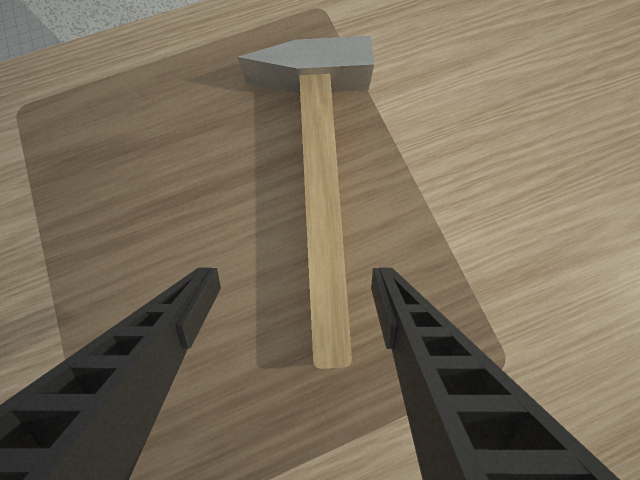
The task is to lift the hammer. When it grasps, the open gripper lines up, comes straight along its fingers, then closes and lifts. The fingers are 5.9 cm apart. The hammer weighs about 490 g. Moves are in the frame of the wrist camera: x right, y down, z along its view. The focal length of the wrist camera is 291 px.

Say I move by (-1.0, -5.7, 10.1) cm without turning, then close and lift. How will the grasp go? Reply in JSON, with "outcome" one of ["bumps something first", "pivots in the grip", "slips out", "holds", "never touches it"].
{"outcome": "bumps something first"}

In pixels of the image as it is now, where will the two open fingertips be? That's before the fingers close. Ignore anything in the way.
(252, 183) and (333, 182)

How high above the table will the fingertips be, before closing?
0.9 cm

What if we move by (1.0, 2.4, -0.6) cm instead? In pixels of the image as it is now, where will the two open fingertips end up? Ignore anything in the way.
(239, 344) and (401, 344)

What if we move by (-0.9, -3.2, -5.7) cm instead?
(72, 151) and (378, 151)

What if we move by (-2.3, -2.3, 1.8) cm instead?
(180, 221) and (312, 221)

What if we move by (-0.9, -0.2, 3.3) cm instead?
(224, 264) and (342, 264)

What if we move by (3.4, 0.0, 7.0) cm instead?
(312, 263) and (406, 263)

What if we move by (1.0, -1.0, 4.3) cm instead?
(266, 248) and (376, 248)

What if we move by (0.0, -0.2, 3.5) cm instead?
(243, 264) and (359, 264)

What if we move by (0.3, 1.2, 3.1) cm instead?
(247, 293) and (367, 293)
